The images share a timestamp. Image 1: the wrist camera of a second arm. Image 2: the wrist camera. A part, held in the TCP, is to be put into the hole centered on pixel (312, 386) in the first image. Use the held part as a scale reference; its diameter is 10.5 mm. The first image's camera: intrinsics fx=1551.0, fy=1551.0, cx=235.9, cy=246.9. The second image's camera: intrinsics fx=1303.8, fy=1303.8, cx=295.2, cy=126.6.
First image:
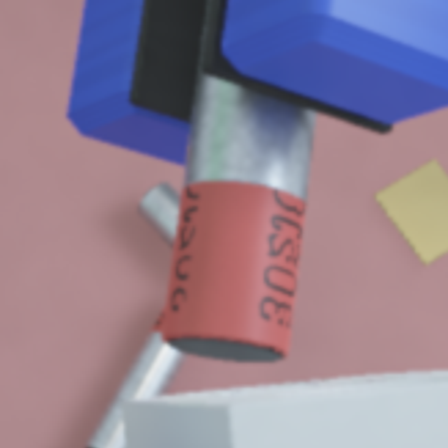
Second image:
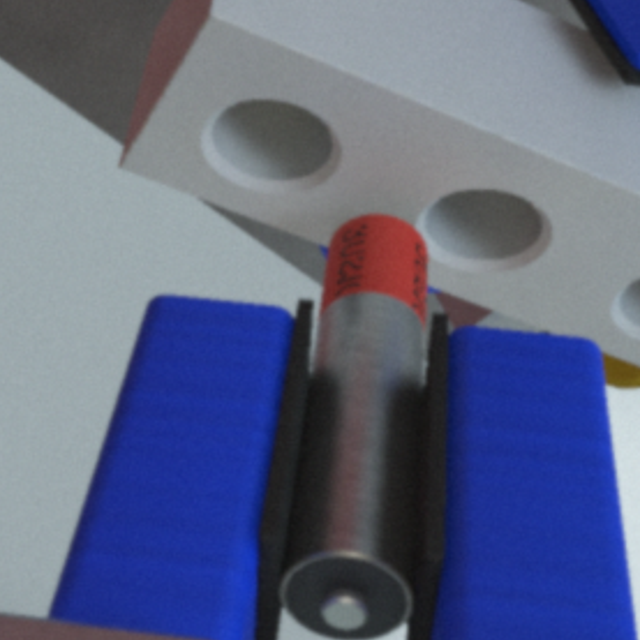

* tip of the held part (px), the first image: x=223, y=351
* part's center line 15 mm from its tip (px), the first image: x=246, y=175
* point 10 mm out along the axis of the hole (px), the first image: x=299, y=255
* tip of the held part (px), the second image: x=378, y=252
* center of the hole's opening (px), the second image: x=483, y=232
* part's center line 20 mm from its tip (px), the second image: x=365, y=384
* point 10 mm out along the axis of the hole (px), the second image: x=481, y=310
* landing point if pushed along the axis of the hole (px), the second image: x=380, y=226
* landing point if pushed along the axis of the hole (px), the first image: x=228, y=393

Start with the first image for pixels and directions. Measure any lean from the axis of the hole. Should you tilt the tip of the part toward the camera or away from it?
away

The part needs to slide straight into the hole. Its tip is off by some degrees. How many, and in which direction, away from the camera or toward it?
9 degrees, toward the camera.

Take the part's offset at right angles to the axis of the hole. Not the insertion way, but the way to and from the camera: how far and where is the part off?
9 mm too far from the camera

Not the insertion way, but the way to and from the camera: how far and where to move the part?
9 mm closer to the camera

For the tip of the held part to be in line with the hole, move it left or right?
right

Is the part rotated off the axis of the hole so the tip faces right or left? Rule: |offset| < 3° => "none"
left

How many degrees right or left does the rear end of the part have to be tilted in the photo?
13° left.

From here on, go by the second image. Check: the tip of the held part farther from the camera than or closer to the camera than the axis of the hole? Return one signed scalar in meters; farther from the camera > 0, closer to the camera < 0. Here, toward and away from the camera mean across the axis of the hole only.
0.000

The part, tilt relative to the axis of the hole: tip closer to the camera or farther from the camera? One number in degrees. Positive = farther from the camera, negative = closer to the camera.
15

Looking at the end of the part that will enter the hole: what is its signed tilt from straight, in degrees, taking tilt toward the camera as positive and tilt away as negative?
-15°
